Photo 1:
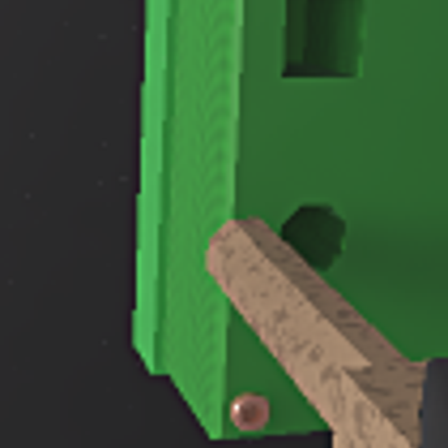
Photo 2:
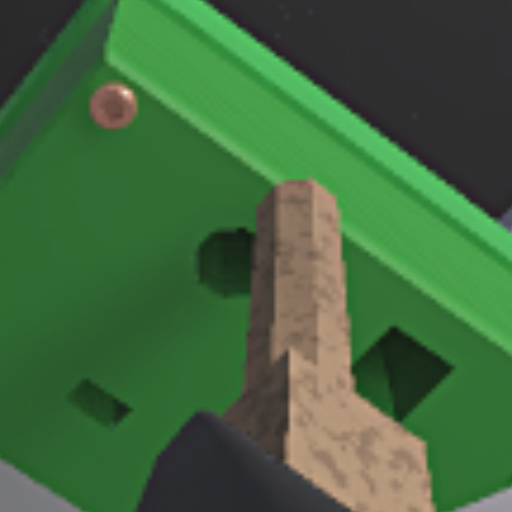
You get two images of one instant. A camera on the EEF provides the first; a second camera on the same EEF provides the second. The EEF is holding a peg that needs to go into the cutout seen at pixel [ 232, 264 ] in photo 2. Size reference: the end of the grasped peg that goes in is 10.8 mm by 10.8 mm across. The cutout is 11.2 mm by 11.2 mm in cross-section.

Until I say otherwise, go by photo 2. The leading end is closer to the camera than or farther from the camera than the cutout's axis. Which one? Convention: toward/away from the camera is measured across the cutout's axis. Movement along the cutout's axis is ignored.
closer
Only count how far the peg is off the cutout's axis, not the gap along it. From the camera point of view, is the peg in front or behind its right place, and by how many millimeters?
In front, 10 mm
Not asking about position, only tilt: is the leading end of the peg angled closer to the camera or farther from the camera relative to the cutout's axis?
farther
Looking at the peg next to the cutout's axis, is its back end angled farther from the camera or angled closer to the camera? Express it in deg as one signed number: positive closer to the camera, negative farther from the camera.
+3
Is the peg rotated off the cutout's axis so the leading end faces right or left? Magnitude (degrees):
3° right
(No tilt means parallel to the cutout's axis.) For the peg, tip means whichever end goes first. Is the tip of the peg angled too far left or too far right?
Too far right
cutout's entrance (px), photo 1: [313, 239]
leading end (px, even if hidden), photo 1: [241, 251]
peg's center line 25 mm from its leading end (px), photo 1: [298, 315]
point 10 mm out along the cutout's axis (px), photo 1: [337, 255]
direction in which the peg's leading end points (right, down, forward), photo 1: [-0.25, -0.08, 0.97]
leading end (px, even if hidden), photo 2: [298, 214]
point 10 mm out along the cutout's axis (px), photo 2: [233, 297]
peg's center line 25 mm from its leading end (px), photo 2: [299, 297]
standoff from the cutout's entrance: 6 mm
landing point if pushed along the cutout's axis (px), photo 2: [295, 196]
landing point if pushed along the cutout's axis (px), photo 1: [229, 241]
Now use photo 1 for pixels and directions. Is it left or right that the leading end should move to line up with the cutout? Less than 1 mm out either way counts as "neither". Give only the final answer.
right
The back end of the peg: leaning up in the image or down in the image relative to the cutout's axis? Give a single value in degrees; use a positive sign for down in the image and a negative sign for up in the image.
+4
